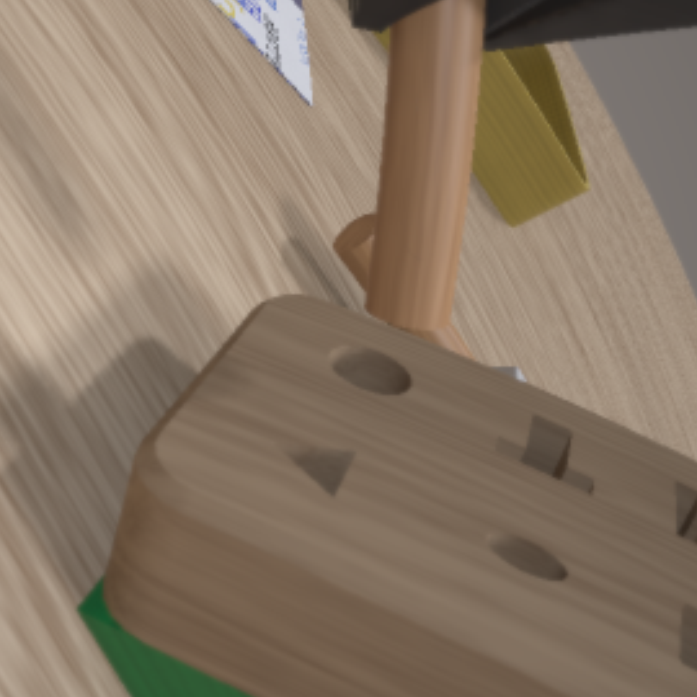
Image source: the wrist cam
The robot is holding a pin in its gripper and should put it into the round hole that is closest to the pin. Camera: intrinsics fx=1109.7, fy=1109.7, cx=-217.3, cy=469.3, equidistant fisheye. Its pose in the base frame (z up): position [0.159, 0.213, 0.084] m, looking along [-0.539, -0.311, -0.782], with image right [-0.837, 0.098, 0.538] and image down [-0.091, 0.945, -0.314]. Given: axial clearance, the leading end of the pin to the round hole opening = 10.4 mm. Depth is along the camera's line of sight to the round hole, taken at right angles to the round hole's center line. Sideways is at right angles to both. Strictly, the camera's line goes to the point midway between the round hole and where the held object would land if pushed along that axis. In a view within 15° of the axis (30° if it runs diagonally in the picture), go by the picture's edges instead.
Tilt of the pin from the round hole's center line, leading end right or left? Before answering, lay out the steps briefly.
Leading end at (407, 313)
30 mm back along its center line: (434, 66)
If it were straight, that would be at (471, 79)
The difference has a component of 40.1 px left
At about 8.69 px/mm, that's 40.1 / 8.69 = 4.6 mm
Its back end leans asin(4.6 / 30) = 9° that way, so its leading end points right
=> right
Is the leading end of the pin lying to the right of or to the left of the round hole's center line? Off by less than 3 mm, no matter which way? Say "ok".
ok
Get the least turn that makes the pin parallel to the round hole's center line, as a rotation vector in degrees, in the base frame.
[-10, -2, 4]
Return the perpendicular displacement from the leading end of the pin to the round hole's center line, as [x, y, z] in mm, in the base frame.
[-1.2, -3.0, -1.7]
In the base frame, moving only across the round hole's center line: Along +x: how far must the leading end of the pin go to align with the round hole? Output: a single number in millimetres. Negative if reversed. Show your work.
Move right ≈ -2.3 mm, along [-0.47, 0.56, 0.68]
Move to the far side ≈ 2.8 mm, along [-0.79, -0.61, -0.05]
x: -2.3 × -0.47 + 2.8 × -0.79 = -1.1 mm
=> -1.1
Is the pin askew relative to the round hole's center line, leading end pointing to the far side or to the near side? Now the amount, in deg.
near side, 6 degrees
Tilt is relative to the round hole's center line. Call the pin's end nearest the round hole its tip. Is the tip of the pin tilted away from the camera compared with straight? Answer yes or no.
no
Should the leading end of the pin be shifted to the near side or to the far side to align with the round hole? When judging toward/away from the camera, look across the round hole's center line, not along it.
far side
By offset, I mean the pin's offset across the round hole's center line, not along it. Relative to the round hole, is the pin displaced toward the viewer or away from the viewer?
Toward the viewer
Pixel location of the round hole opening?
(370, 369)
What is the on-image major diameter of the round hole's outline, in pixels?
88 px
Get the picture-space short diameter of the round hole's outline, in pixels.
41 px
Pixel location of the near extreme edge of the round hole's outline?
(363, 389)
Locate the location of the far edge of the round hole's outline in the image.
(376, 351)
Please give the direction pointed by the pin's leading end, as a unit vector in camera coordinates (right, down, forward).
[0.06, 0.88, 0.46]
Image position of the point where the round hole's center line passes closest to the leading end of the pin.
(392, 298)
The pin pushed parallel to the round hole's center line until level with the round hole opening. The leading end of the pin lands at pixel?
(383, 385)
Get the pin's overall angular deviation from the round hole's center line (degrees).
11 degrees
